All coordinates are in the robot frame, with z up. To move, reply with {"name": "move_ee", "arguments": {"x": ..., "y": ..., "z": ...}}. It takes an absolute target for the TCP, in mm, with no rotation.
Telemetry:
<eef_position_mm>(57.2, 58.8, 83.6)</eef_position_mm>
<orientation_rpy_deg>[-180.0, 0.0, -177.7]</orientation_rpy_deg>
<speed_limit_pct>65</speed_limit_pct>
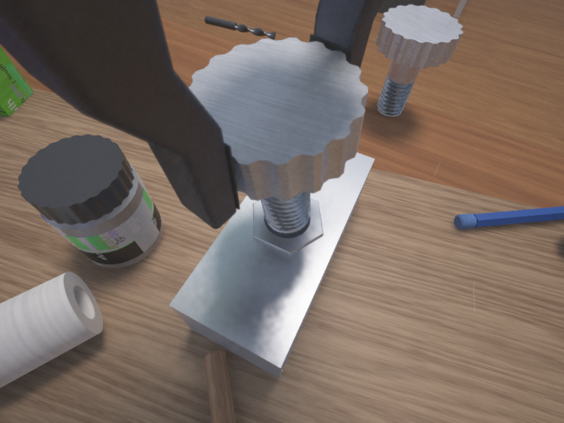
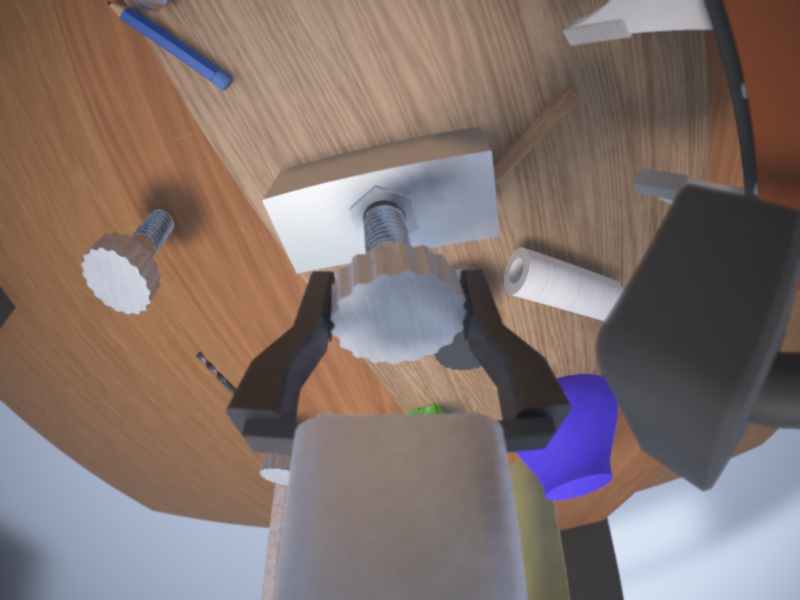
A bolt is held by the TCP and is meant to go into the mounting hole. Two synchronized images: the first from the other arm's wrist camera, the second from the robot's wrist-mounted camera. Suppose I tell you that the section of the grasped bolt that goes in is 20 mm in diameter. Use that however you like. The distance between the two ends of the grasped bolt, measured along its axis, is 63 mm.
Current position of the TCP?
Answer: (57.2, 58.8, 83.6)
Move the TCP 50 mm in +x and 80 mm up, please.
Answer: {"name": "move_ee", "arguments": {"x": 107.2, "y": 58.8, "z": 163.6}}
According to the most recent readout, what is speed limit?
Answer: 65%
